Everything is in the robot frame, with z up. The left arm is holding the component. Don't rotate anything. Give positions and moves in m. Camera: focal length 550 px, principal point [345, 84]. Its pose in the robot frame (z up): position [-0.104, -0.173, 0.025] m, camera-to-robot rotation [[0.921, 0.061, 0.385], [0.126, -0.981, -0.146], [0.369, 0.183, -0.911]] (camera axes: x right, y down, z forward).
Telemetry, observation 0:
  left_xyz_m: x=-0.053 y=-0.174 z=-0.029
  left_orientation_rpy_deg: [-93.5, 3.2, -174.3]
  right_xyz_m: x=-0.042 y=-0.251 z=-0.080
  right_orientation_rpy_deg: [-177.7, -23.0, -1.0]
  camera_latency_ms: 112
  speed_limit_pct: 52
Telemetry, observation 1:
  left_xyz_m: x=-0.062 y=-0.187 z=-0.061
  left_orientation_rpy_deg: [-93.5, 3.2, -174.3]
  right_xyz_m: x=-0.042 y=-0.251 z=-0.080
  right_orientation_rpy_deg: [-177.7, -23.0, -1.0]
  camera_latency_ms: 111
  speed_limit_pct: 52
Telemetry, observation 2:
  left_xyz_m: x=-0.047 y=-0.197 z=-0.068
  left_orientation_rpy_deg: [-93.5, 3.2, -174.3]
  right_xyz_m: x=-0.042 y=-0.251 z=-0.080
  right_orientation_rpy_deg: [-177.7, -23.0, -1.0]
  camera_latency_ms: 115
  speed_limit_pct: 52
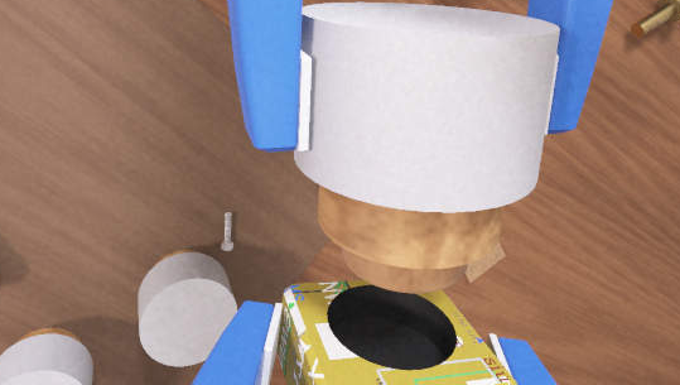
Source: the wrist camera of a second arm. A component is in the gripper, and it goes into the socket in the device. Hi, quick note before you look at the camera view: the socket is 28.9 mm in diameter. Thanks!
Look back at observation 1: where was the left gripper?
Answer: x=-0.062 y=-0.187 z=-0.061
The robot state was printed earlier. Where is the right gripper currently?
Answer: x=-0.042 y=-0.251 z=-0.080
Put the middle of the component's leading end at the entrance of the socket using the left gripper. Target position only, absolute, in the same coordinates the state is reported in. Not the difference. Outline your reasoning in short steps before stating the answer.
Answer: Now at x=-0.047 y=-0.197 z=-0.068
Move by x=0.000 y=-0.016 z=-0.001
x: -0.047 + 0.000 = -0.047
y: -0.197 - 0.016 = -0.213
z: -0.068 - 0.001 = -0.069
So: x=-0.047 y=-0.213 z=-0.069
